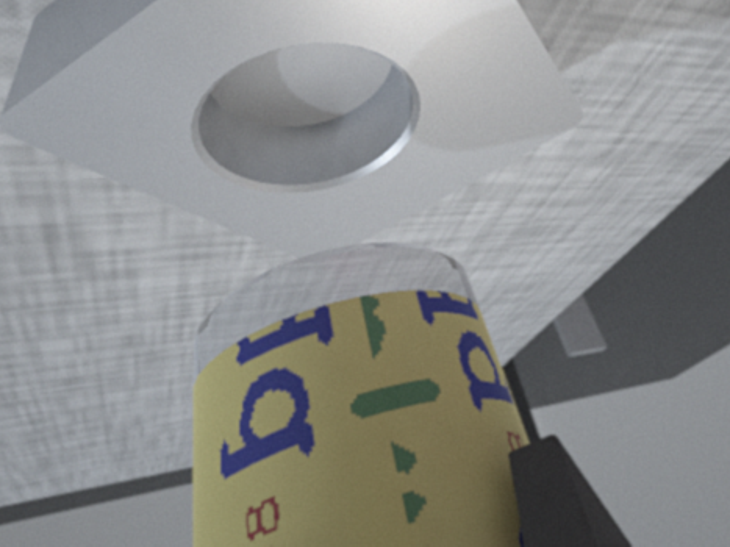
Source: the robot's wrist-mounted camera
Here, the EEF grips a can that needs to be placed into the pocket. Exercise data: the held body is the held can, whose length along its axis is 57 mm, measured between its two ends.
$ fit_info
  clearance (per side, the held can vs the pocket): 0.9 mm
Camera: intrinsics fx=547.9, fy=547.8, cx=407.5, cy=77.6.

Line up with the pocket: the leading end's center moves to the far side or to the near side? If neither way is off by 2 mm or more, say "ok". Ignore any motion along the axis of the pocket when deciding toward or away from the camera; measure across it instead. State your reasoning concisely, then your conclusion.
Leading end at (337, 308), pocket at (311, 127)
Gap along the axis ≈ 41.3 mm
Pushed straight in, it lands at (308, 124)
Its miss has a component of 3.6 px to the near side
Scale that way ≈ 2.9 px/mm
Offset = 3.6 / 2.9 = 1.2 mm
So: ok
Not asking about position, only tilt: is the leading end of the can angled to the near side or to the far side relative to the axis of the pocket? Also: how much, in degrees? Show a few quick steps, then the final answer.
Leading end at (337, 308)
30 mm back along its center line: (377, 528)
If it were straight, that would be at (372, 530)
The difference has a component of 0.3 px to the near side
At about 0.81 px/mm, that's 0.3 / 0.81 = 0.4 mm
Its back end leans asin(0.4 / 30) = 1° that way, so its leading end points to the far side
So: 1 degree to the far side
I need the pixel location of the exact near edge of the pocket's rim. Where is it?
(299, 50)
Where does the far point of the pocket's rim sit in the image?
(321, 186)
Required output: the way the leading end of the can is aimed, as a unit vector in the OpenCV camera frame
[-0.26, -0.69, 0.68]
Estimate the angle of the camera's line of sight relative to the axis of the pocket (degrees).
50
